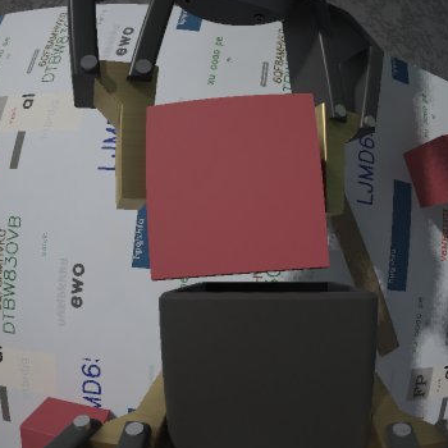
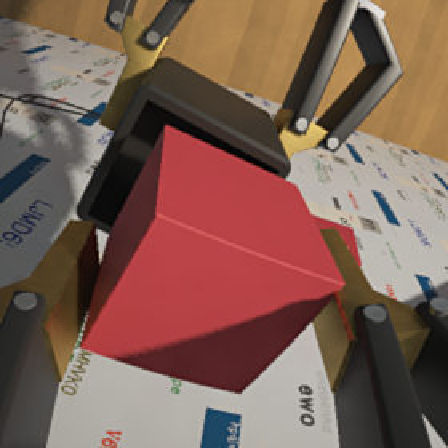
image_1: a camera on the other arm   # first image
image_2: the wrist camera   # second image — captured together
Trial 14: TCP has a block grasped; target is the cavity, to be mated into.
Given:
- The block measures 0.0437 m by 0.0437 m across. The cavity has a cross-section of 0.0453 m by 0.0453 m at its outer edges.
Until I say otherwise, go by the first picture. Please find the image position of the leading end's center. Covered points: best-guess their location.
(242, 271)
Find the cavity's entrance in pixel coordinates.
(267, 286)
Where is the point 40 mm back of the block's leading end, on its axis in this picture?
(234, 144)
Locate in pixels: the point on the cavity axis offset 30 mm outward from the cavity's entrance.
(267, 187)
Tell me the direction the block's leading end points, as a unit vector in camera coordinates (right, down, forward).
[0.07, 1.00, 0.06]
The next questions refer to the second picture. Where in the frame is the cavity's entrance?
(179, 195)
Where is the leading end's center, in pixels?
(199, 213)
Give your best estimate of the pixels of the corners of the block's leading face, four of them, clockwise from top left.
(165, 123), (296, 184), (226, 284), (107, 238)
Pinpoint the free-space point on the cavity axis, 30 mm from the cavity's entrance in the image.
(170, 251)
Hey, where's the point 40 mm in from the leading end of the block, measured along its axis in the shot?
(205, 306)
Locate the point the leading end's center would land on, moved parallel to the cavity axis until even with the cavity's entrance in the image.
(199, 206)
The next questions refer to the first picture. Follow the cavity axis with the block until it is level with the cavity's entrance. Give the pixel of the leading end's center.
(242, 286)
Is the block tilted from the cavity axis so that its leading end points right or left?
right
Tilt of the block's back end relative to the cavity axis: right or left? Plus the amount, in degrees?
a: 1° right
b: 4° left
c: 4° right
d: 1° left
b
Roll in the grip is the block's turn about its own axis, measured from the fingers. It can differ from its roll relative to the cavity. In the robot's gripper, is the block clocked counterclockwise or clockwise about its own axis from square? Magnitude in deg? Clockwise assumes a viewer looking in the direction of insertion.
clockwise, 26°
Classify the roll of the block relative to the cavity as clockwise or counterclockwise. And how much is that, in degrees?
counterclockwise, 2°
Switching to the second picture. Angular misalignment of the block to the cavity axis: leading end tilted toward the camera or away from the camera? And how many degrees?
toward, 1°
